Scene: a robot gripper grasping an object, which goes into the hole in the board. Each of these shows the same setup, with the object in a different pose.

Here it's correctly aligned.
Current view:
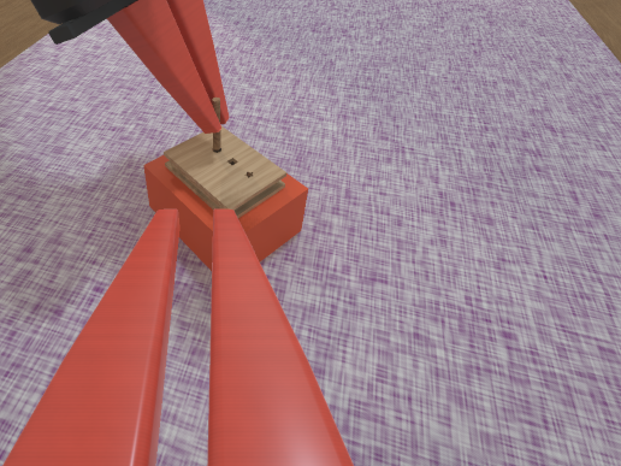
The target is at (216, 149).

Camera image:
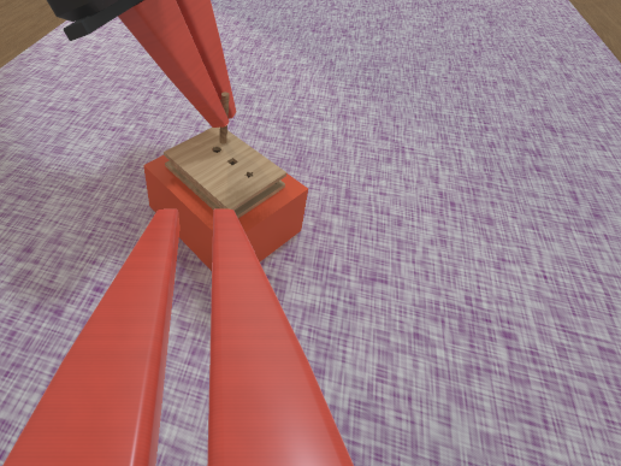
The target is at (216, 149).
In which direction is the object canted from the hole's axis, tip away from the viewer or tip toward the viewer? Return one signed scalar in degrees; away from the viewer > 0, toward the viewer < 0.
0.0

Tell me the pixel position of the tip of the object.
(223, 141)

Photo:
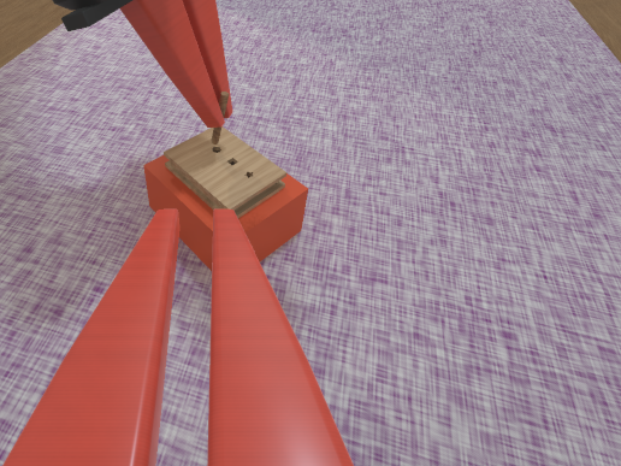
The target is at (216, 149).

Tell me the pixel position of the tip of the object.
(214, 141)

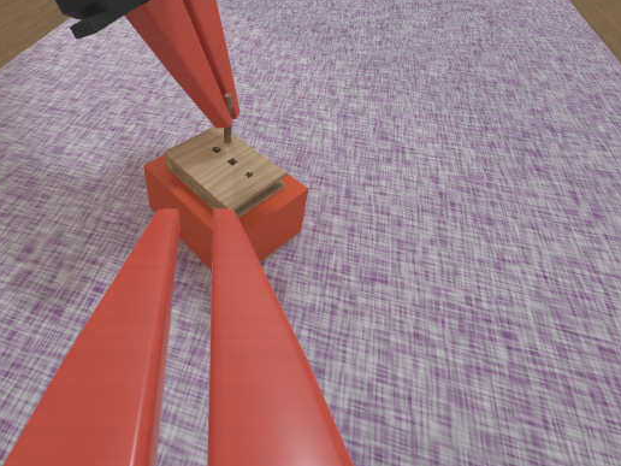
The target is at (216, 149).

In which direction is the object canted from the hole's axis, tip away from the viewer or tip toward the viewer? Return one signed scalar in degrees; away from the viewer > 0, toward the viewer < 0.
2.6

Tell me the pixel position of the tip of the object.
(227, 141)

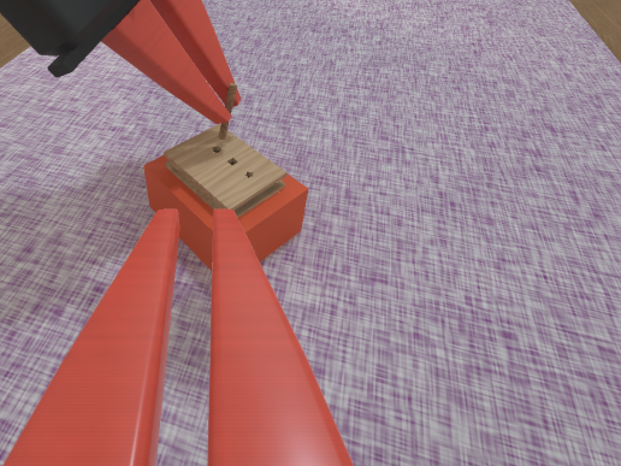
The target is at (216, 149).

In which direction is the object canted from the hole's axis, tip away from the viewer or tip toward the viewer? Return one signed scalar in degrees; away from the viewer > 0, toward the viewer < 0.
-11.9

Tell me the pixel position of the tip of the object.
(221, 137)

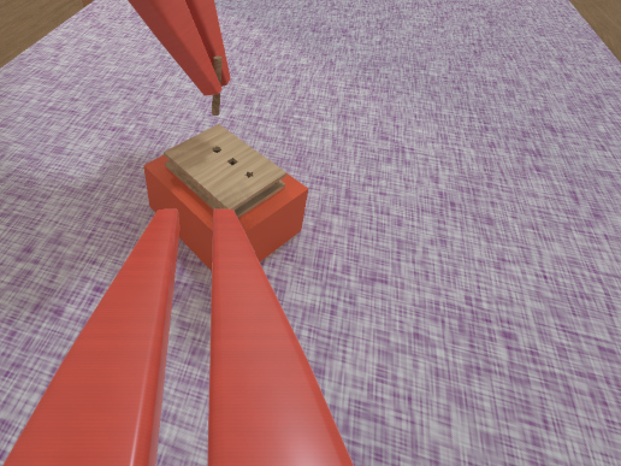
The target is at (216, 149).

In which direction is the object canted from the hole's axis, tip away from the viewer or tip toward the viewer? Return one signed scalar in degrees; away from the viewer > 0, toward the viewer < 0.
-5.3

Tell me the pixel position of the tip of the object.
(215, 113)

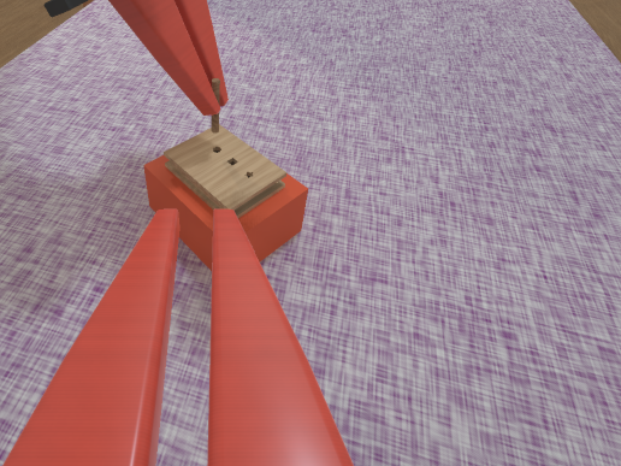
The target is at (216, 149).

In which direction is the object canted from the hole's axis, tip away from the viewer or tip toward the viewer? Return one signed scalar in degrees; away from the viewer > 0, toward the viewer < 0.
-0.5

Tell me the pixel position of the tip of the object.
(215, 130)

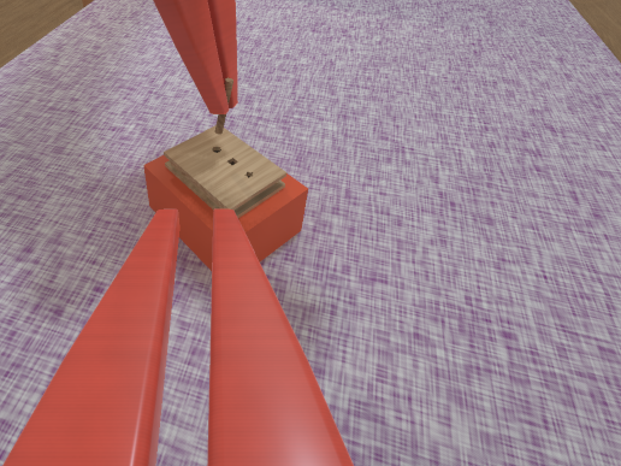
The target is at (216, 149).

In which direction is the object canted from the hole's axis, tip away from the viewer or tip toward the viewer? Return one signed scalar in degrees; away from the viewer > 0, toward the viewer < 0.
-2.0

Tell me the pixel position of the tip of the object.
(218, 131)
